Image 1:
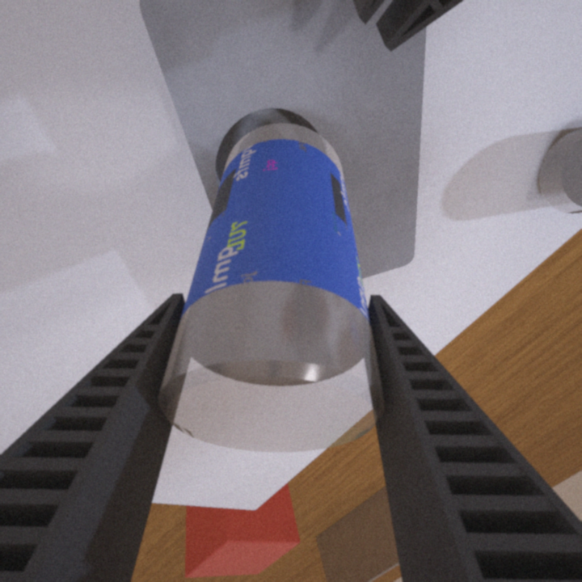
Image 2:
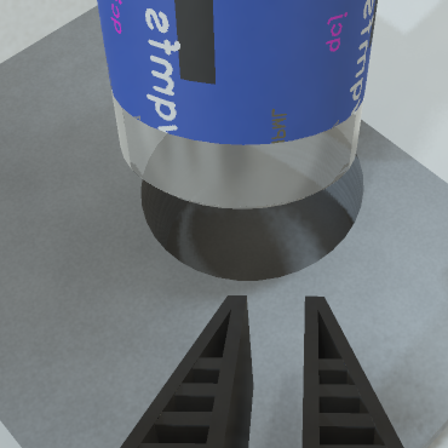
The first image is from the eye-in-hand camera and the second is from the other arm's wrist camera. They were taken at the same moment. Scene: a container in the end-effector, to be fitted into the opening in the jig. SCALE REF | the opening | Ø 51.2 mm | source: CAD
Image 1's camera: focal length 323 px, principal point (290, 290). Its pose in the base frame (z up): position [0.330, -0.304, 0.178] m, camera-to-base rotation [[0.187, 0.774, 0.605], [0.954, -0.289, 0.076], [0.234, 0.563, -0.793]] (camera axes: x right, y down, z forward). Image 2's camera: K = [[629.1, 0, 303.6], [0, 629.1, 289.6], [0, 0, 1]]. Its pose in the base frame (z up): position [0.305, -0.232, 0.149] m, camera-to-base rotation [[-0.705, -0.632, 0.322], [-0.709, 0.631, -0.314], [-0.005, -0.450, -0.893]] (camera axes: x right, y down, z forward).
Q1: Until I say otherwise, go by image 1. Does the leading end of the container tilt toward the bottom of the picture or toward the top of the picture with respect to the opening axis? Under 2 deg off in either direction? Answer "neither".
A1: up
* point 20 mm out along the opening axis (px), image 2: (244, 122)
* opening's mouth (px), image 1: (273, 172)
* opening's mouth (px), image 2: (252, 182)
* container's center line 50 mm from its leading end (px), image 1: (279, 266)
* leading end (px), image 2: (240, 144)
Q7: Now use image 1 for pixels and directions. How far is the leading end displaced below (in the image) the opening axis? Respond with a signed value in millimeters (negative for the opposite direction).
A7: 0.0
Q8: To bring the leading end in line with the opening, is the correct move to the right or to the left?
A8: left
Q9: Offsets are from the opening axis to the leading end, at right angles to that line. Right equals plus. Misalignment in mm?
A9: 1.6 mm
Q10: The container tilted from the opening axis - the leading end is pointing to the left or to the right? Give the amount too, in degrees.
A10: right, 14 deg
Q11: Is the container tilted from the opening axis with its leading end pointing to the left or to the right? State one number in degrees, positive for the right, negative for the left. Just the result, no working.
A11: 14
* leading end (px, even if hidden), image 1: (283, 182)
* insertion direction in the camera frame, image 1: [-0.23, -0.56, 0.79]
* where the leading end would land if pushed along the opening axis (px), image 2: (246, 185)
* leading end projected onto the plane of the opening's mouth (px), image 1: (277, 172)
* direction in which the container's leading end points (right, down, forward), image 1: [0.01, -0.75, 0.66]
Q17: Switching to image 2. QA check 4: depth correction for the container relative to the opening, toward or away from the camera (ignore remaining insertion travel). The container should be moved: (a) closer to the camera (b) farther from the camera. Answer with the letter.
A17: b
